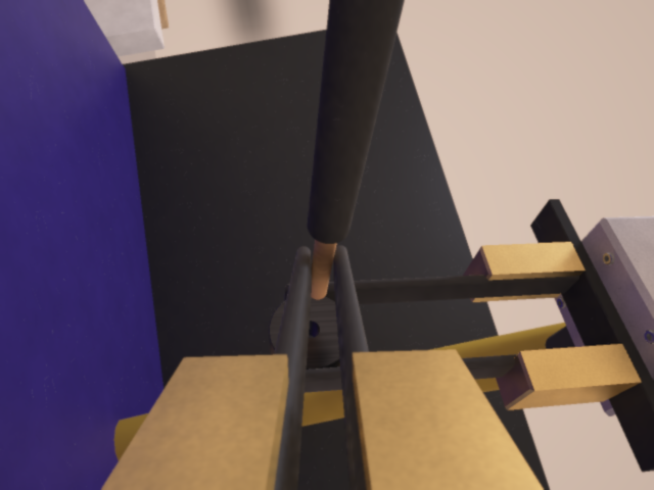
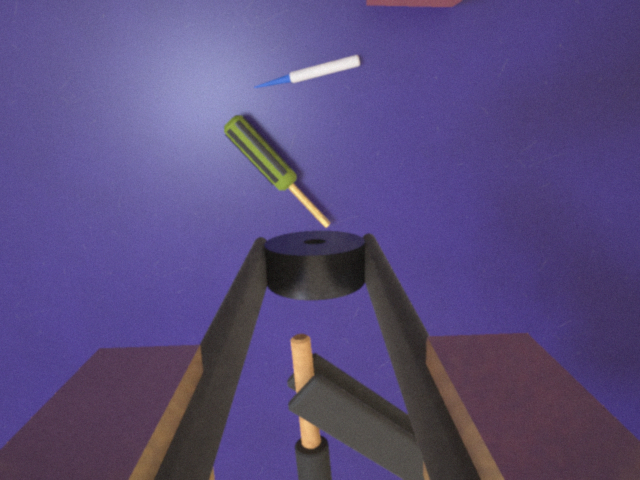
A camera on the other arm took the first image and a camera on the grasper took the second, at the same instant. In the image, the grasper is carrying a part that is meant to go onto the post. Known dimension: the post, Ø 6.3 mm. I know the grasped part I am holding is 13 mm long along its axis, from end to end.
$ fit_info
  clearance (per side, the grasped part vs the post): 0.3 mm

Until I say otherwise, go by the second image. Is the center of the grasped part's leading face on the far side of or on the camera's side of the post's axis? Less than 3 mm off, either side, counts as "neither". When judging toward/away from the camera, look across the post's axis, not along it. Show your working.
The second image: leading end at (316, 282), post at (300, 336)
The first image: leading end at (310, 329), post at (317, 292)
Let g be the gap along the axis, d the offset away from the second image's camera, and s the offset to the right in the second image
s ≈ 6.7 mm
In the second image it looks 16.0 mm out along the axis: 0.9 g + 0.44 d - 0.01 s = 16.0
In the first image it looks -0.2 mm across the axis (right is positive): -0.98 d + 0.19 s = -0.2
Solving: g = 17.1 mm, d = 1.5 mm
Answer: neither

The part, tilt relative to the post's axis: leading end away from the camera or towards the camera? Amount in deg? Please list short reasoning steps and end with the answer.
Leading end at (316, 282)
10 mm back along its center line: (315, 251)
If it were straight, that would be at (313, 252)
The difference has a component of 0.0 px towards the camera
At about 0.86 px/mm, that's 0.0 / 0.86 = 0.0 mm
Its back end leans asin(0.0 / 10) = 0° that way
Answer: 0°

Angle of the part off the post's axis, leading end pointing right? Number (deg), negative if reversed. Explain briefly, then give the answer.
Leading end at (316, 282)
10 mm back along its center line: (315, 251)
If it were straight, that would be at (313, 252)
The difference has a component of 1.7 px right
At about 3.23 px/mm, that's 1.7 / 3.23 = 0.5 mm
Its back end leans asin(0.5 / 10) = 3° that way, so its leading end points left
Answer: -3

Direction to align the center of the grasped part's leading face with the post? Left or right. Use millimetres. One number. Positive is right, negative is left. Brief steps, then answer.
Leading end at (316, 282), post at (300, 336)
Gap along the axis ≈ 17.2 mm
Pushed straight on, it lands at (320, 332)
Its miss has a component of 20.9 px right
Scale that way ≈ 3.11 px/mm
Offset = 20.9 / 3.11 = 6.7 mm
Answer: -6.7
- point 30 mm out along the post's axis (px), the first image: (311, 325)
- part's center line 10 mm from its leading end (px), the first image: (309, 340)
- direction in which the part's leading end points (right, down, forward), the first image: [0.09, -0.58, -0.81]
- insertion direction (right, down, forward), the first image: [0.09, -0.53, -0.84]
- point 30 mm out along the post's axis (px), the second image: (290, 246)
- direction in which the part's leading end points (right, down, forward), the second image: [0.03, 0.97, 0.24]
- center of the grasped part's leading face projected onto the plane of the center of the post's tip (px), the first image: (313, 310)
